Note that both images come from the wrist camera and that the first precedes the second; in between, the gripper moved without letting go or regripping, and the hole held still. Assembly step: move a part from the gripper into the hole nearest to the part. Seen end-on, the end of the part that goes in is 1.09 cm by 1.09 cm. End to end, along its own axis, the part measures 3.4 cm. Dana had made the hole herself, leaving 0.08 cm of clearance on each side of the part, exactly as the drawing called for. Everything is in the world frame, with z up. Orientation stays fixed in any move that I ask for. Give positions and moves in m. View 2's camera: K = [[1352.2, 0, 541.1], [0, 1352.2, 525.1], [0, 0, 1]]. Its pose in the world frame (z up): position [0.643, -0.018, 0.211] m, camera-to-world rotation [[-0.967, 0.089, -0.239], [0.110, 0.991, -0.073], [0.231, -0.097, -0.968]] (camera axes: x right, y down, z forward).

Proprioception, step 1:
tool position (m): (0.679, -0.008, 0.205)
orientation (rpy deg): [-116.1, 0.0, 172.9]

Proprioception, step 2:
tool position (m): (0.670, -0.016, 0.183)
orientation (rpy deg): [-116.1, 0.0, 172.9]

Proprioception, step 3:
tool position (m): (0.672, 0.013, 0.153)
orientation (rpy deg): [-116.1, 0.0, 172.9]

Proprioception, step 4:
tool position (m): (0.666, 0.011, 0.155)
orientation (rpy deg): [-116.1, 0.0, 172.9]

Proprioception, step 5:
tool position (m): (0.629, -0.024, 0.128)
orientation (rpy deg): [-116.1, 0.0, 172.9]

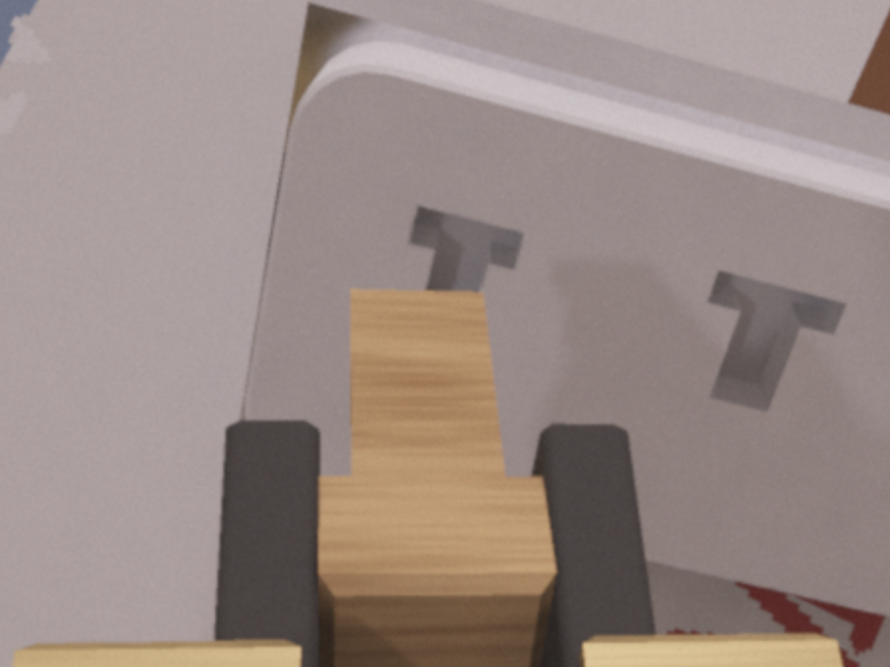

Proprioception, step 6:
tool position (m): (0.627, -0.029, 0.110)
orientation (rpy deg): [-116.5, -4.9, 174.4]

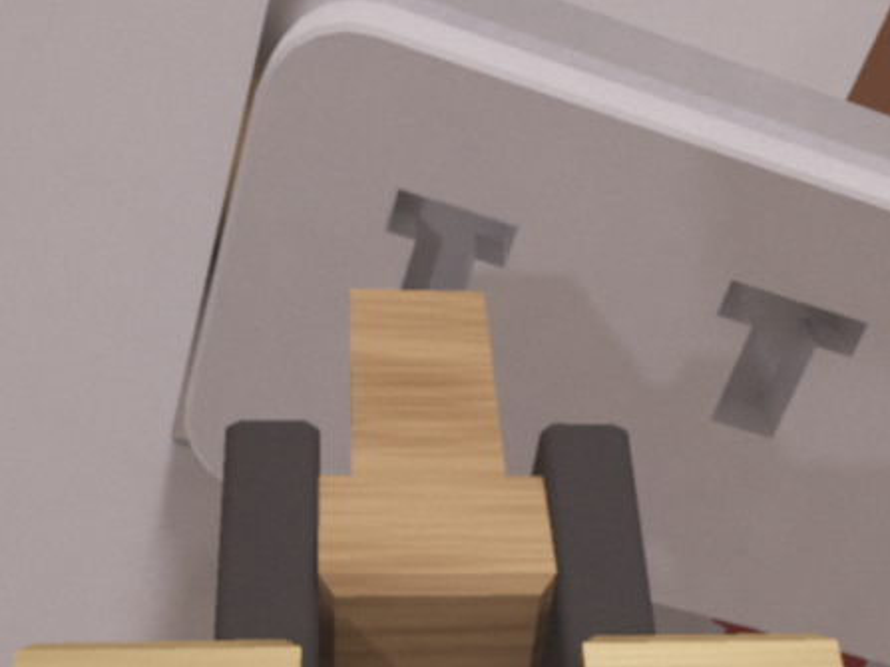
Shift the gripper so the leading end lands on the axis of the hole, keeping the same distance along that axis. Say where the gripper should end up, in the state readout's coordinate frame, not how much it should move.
(0.625, -0.027, 0.109)
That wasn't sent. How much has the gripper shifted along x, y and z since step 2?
(-0.043, -0.013, -0.073)
